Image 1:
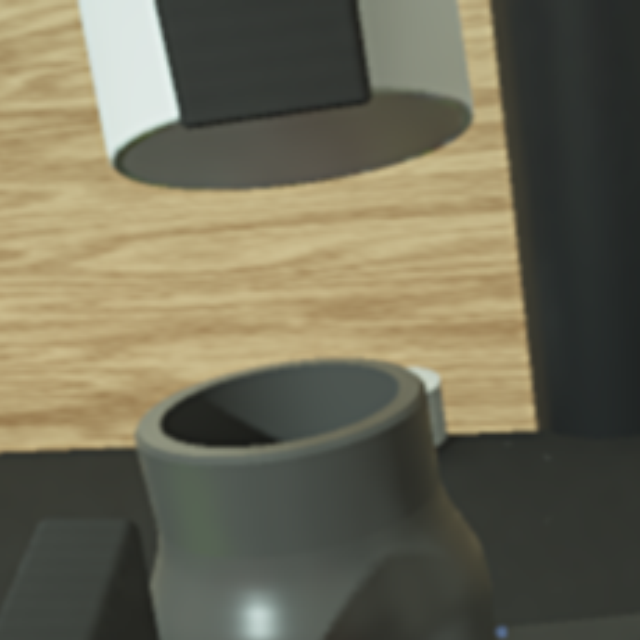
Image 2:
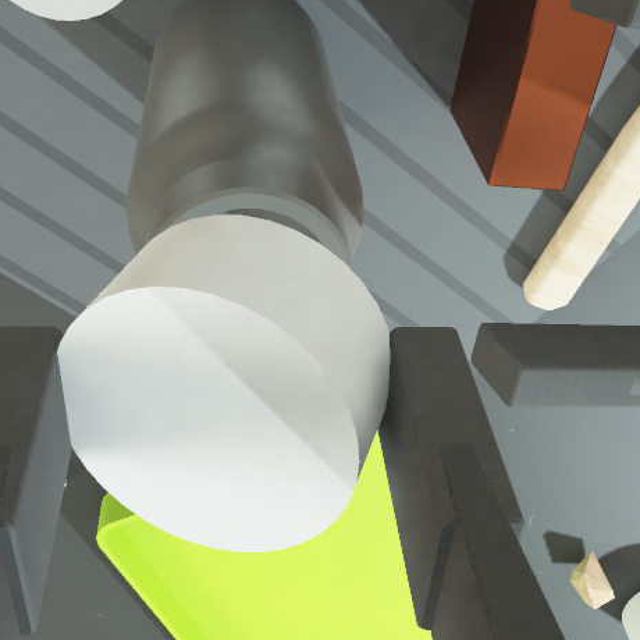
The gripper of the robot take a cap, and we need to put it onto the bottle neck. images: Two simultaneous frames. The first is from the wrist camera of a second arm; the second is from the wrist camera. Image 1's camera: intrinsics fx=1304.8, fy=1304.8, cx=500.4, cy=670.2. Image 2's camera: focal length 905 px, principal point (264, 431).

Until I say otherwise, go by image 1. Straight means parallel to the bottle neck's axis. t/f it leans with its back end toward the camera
false
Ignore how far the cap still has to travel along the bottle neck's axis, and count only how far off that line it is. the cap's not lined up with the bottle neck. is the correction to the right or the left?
to the left
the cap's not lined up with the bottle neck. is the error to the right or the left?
to the right
